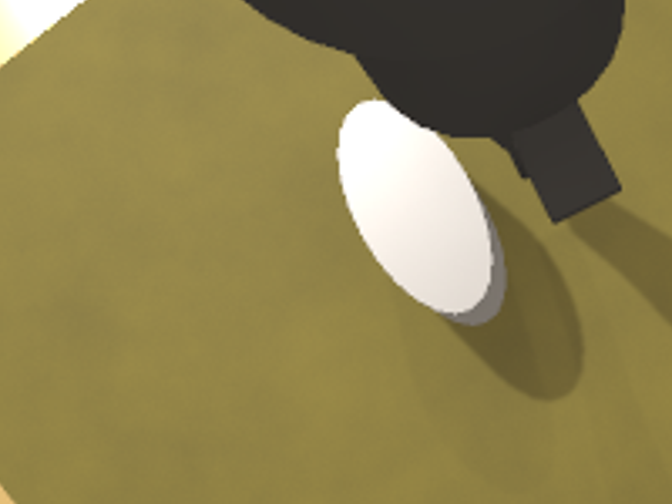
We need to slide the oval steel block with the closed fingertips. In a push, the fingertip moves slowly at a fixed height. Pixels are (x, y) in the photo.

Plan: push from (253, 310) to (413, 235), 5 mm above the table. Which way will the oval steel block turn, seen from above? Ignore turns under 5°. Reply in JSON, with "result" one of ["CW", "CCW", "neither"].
{"result": "neither"}
